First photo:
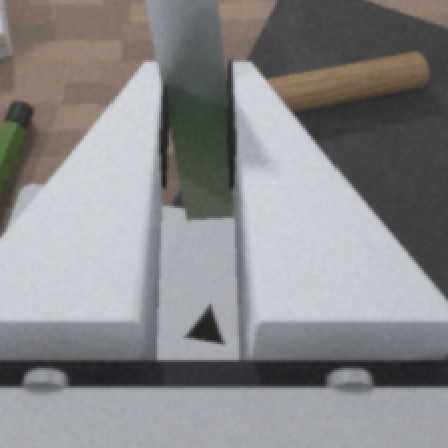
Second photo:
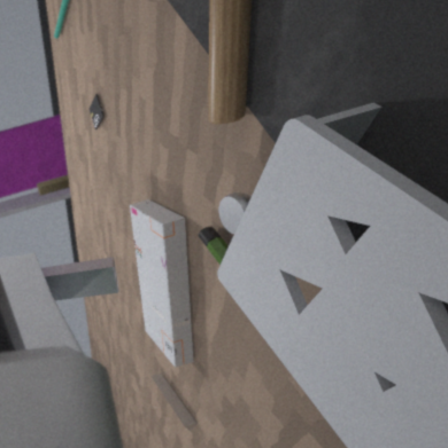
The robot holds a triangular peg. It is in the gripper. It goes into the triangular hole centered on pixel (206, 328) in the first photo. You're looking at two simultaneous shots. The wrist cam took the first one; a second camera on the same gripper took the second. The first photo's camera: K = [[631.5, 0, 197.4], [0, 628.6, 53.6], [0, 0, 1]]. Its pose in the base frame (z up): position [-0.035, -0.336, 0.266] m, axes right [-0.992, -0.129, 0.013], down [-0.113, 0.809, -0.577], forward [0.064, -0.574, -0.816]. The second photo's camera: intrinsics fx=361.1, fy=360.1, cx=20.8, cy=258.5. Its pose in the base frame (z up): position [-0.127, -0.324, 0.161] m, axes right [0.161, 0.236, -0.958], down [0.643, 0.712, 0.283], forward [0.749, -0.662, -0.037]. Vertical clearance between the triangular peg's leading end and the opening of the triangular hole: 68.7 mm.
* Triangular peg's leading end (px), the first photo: (214,207)
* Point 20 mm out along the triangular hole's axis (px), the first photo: (208,312)
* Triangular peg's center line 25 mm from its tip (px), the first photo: (202,126)
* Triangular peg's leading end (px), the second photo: (115,272)
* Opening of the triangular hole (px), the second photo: (347,232)
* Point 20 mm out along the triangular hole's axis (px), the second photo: (285,250)
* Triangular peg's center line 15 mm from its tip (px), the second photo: (69,278)
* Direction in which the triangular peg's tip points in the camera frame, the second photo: [0.94, -0.15, -0.29]
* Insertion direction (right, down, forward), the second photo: [0.96, -0.28, 0.04]
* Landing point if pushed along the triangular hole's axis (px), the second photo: (315,212)
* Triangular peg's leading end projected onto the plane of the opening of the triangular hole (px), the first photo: (206,289)
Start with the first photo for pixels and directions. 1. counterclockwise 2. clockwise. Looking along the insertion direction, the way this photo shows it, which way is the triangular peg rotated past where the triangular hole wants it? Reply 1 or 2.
1
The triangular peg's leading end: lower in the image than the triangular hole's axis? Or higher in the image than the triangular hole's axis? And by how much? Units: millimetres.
11 mm higher
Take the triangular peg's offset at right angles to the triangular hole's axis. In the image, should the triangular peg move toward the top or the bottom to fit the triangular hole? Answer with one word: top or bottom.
bottom
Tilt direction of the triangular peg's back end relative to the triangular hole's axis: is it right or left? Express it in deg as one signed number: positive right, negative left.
-7
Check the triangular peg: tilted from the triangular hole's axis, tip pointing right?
Yes
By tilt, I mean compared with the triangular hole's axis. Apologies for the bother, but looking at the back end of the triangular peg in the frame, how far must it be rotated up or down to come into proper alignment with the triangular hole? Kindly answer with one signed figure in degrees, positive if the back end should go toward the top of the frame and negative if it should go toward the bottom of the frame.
-19°
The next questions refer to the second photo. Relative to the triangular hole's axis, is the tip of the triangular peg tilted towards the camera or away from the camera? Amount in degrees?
18° towards
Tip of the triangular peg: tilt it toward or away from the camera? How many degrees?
Away, 18°
